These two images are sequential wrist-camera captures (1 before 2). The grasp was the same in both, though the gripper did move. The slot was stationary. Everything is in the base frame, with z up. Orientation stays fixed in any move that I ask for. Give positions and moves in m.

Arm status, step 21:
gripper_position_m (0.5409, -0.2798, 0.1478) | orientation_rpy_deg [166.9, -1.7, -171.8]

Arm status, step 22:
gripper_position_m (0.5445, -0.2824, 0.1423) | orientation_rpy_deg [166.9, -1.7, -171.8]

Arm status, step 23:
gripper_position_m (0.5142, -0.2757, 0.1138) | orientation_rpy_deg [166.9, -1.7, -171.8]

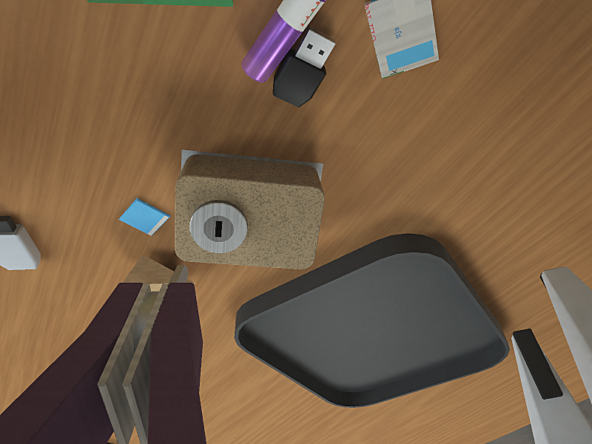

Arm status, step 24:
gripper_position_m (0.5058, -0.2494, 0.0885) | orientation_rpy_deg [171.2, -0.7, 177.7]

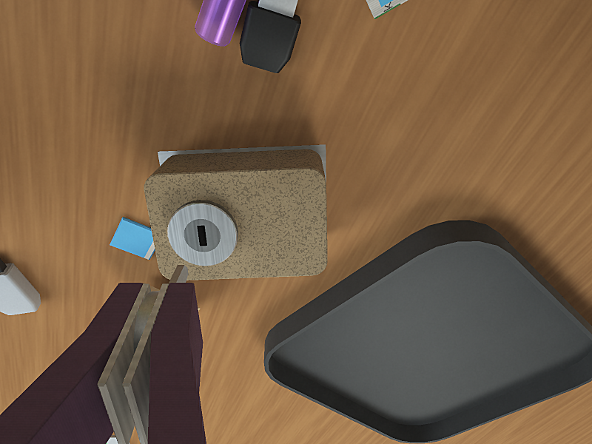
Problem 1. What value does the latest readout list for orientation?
[171.2, -0.7, 177.7]
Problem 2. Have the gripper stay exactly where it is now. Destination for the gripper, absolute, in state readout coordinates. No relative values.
(0.5058, -0.2494, 0.0885)
